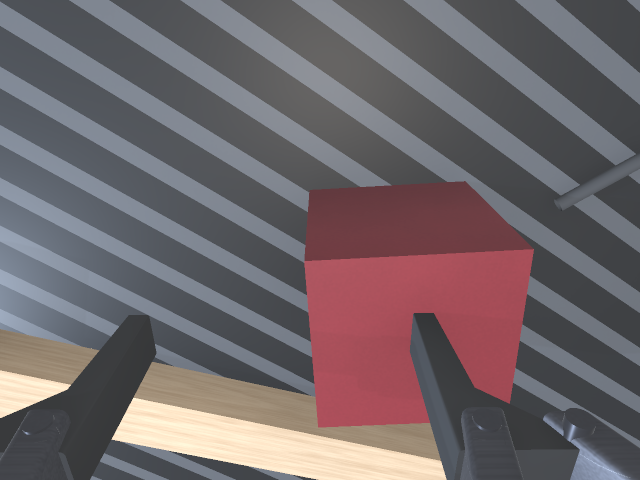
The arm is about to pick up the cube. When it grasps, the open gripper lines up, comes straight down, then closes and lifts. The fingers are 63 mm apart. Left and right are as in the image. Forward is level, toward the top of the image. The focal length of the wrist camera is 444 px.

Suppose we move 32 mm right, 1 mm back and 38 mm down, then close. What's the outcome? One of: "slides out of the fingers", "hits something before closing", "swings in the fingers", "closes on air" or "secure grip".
secure grip

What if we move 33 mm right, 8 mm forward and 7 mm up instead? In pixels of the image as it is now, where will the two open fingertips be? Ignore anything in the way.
(285, 324) and (570, 322)

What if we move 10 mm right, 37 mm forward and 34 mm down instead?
(210, 153) and (436, 151)
